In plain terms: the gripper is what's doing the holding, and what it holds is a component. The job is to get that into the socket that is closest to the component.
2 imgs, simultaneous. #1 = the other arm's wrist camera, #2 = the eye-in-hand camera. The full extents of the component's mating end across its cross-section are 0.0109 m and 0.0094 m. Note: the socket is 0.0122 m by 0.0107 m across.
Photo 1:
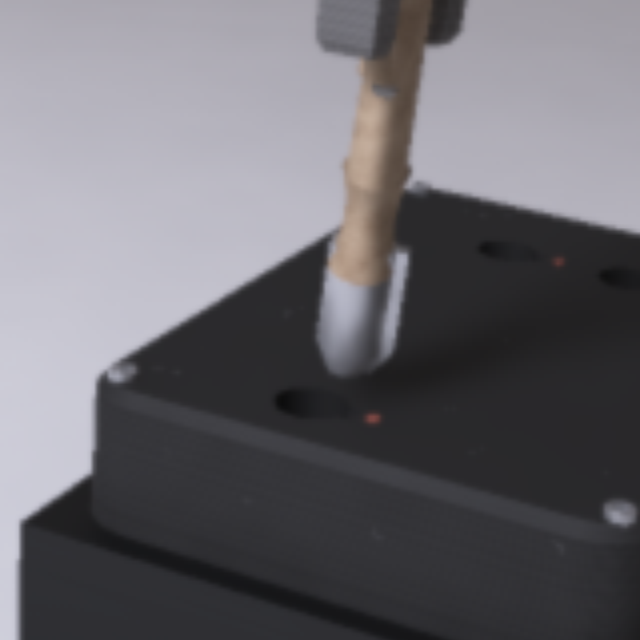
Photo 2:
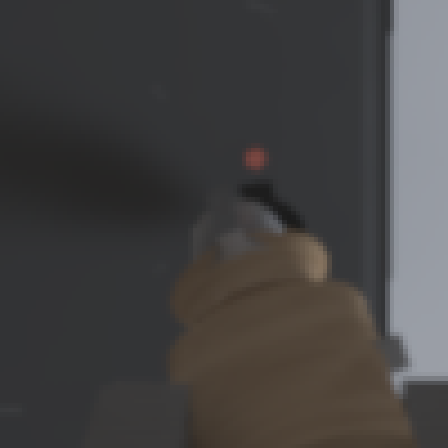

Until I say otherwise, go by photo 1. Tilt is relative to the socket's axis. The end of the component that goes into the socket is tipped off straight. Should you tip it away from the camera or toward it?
toward
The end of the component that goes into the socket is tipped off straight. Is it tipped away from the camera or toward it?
away
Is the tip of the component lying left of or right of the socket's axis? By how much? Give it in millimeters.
right, 4.4 mm
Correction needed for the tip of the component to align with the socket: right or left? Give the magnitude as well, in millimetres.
left, 4.4 mm
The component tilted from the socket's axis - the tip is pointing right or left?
left
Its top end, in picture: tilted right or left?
right
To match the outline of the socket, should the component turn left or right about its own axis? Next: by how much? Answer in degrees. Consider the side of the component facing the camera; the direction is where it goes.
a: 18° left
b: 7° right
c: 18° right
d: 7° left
a
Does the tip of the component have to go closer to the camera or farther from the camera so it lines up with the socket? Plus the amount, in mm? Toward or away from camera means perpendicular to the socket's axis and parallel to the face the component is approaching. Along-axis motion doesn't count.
closer, 1.2 mm
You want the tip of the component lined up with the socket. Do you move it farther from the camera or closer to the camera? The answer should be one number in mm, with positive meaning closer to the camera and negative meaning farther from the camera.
1.2
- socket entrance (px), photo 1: (311, 403)
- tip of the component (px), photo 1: (345, 368)
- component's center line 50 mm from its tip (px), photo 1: (400, 25)
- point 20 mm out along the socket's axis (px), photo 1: (322, 269)
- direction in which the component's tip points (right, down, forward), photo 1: [-0.15, 0.91, 0.39]
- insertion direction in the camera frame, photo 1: [-0.09, 0.93, 0.35]
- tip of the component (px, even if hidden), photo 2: (233, 231)
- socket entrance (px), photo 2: (257, 242)
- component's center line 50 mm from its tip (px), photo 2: (294, 424)
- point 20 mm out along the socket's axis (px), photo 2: (276, 321)
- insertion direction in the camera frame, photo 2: [-0.09, -0.41, 0.91]
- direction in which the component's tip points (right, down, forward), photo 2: [-0.11, -0.34, 0.93]
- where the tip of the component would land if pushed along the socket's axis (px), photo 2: (229, 213)
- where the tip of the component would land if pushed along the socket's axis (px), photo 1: (342, 402)
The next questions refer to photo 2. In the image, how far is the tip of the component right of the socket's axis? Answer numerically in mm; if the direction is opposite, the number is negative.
-2.3
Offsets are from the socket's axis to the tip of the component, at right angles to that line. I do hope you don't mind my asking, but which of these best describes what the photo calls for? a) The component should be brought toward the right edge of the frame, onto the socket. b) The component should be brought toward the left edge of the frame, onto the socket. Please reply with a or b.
a
